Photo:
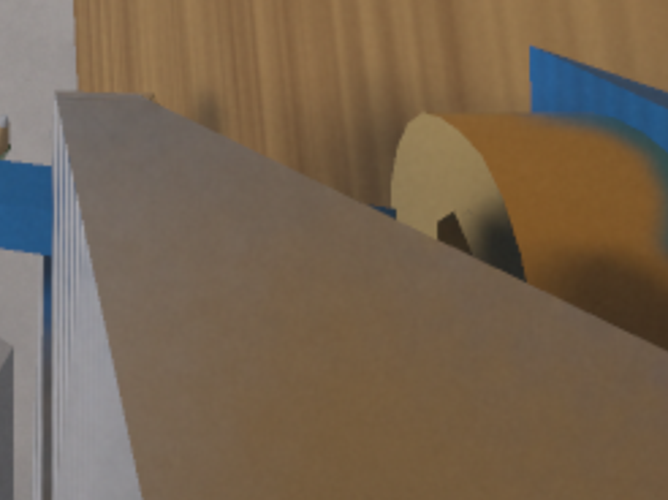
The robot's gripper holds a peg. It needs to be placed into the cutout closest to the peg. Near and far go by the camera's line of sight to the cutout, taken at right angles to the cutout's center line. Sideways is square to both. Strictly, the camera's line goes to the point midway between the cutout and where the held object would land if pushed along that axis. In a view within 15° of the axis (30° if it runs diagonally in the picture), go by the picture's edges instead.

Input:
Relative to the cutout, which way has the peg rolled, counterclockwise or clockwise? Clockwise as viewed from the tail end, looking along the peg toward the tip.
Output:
Clockwise

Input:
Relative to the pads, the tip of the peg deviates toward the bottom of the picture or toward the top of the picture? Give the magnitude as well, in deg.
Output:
7° up

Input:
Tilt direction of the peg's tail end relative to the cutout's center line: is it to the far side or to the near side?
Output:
Far side

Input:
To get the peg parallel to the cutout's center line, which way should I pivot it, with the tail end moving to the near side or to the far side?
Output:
Near side
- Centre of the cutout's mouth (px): [455, 265]
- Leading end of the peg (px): [395, 256]
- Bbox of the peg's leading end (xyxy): [394, 208, 396, 306]
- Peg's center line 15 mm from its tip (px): [185, 228]
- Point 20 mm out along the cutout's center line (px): [171, 266]
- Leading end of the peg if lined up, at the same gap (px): [401, 266]
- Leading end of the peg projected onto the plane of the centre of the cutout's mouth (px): [448, 256]
